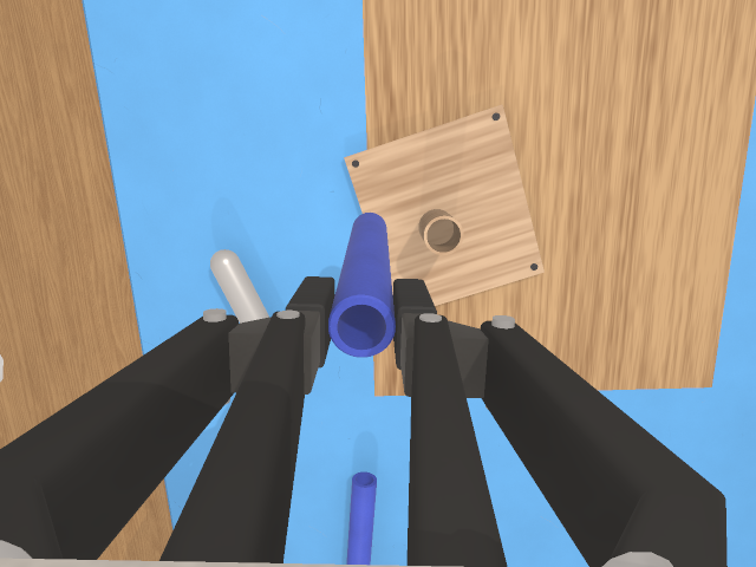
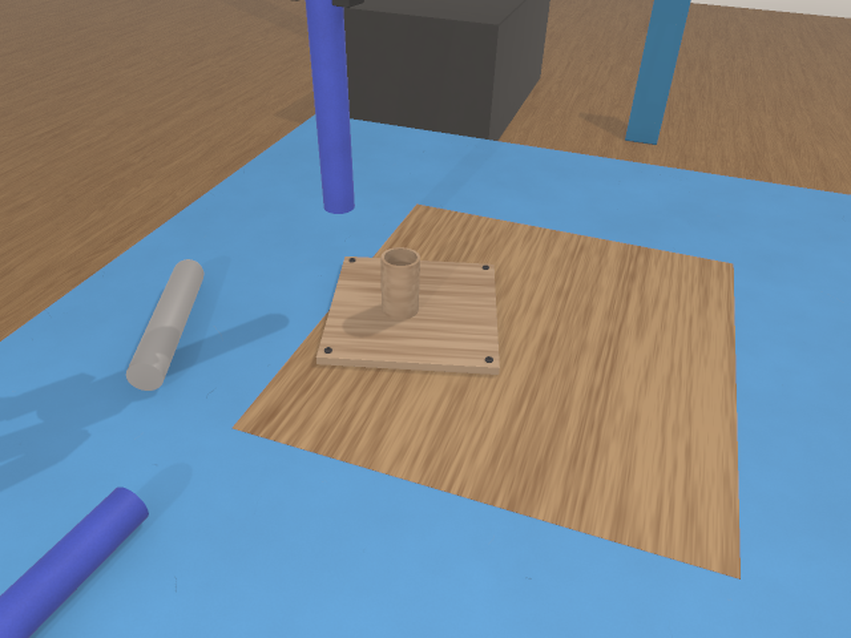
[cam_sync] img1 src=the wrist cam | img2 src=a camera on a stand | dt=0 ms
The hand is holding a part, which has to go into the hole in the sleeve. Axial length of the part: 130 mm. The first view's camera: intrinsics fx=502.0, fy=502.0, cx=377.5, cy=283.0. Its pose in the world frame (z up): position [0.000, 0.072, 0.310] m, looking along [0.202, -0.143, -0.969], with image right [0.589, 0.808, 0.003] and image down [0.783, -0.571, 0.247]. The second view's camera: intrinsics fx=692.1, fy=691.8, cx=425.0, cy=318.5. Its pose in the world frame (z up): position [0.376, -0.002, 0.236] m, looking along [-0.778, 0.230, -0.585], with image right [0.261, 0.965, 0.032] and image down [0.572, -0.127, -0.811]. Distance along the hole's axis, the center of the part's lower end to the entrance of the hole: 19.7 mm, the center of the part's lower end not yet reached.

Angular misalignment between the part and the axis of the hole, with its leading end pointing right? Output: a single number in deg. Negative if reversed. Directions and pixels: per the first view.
0
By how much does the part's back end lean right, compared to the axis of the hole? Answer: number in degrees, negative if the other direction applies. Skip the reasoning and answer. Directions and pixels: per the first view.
0
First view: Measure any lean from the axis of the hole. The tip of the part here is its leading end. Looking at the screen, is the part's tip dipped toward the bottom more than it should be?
No
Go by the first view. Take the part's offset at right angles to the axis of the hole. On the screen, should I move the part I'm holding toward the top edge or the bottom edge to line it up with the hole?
bottom
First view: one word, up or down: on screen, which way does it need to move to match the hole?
down
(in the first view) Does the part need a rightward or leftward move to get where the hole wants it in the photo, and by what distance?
Rightward, 40.0 mm
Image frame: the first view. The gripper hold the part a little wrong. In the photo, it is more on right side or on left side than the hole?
Left side
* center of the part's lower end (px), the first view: [369, 229]
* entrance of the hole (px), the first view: [443, 235]
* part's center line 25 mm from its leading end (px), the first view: [368, 240]
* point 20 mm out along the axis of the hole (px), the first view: [448, 241]
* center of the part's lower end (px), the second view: [339, 206]
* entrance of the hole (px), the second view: [400, 257]
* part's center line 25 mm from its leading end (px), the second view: [336, 165]
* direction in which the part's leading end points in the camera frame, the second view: [-0.01, 0.78, 0.62]
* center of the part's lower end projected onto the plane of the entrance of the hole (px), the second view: [340, 237]
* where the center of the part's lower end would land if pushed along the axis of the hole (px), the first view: [370, 224]
